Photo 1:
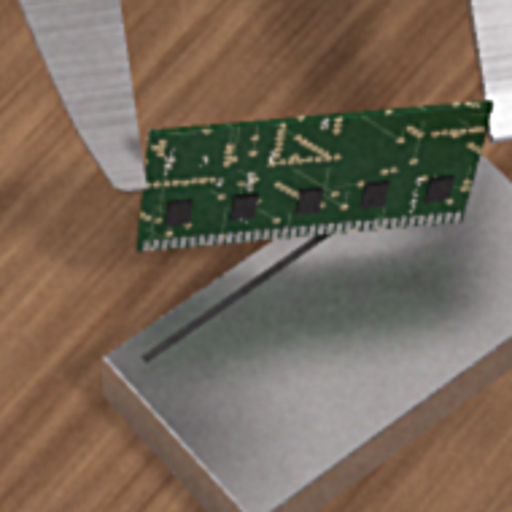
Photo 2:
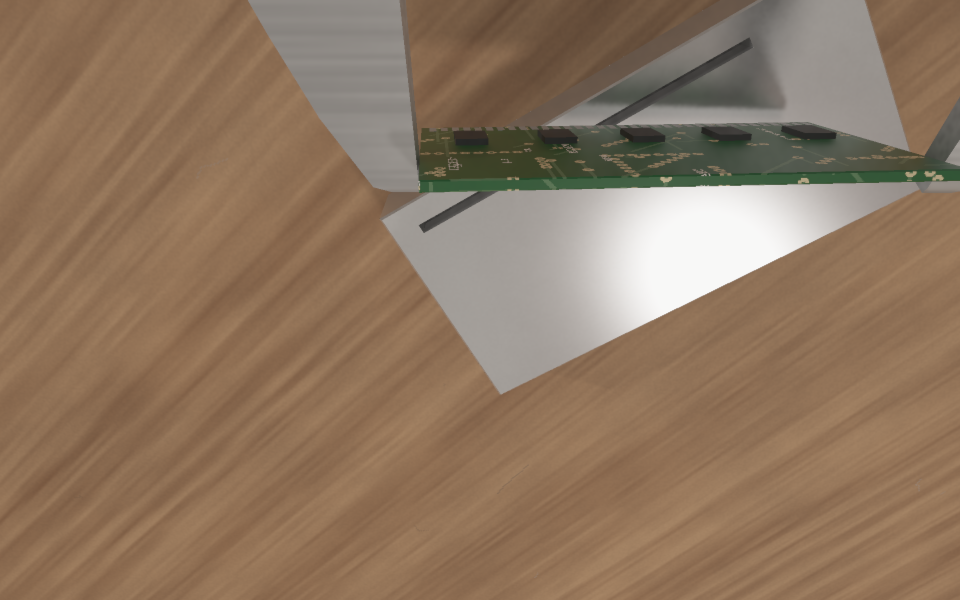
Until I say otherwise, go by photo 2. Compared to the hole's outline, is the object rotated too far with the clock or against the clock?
with

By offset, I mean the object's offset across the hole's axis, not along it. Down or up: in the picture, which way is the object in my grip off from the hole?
up

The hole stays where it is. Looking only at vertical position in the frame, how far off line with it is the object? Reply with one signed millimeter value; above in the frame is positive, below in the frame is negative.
+3.8 mm

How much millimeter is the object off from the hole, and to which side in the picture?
6.2 mm to the right

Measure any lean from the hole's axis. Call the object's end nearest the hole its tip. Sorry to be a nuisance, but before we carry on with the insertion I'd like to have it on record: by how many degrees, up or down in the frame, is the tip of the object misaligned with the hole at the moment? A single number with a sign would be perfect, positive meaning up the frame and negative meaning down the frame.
-3.0°

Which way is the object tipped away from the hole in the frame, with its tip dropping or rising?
dropping

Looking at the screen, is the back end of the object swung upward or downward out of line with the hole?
upward

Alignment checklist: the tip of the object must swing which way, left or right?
right
